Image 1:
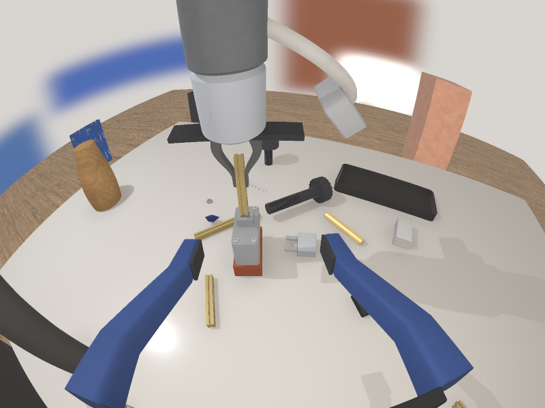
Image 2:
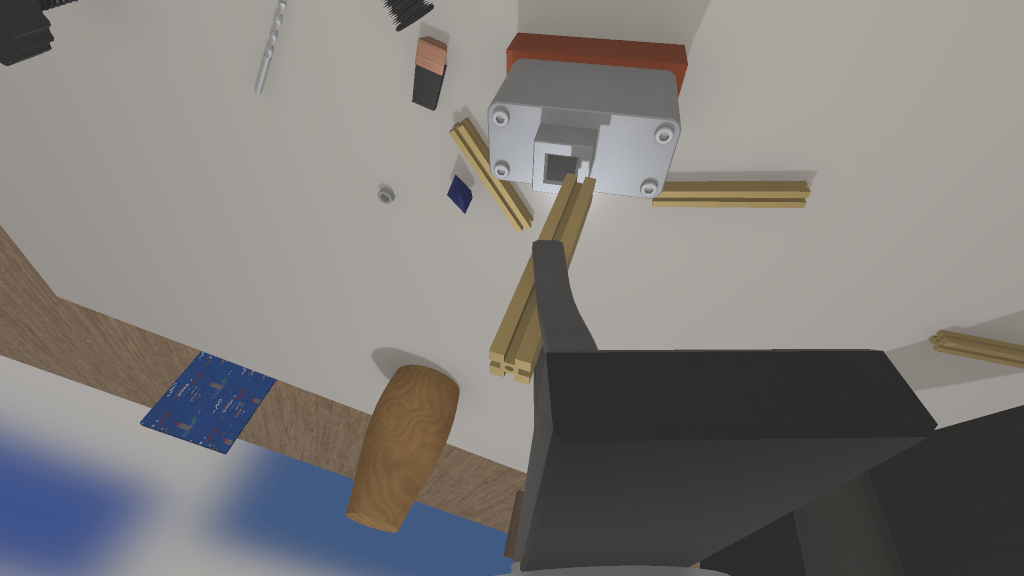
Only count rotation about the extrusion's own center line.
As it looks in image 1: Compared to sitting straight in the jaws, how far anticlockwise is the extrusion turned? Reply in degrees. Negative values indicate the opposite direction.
-0.1
